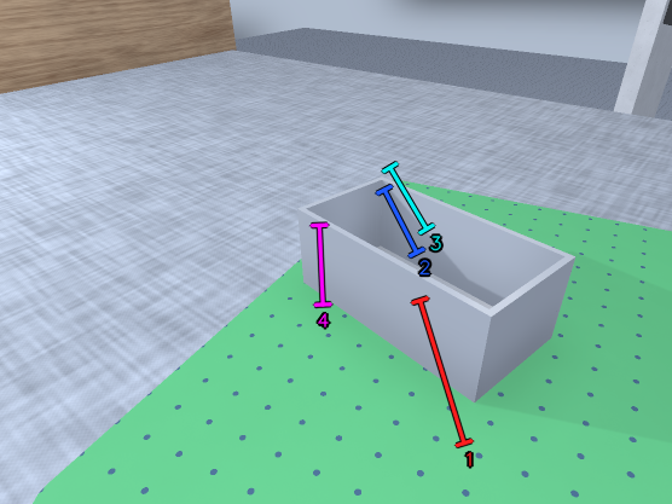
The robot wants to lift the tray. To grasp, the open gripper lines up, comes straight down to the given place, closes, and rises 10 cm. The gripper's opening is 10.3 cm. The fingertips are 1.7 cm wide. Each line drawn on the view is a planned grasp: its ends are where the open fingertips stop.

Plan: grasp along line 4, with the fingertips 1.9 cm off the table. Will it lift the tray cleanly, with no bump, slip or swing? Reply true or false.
false
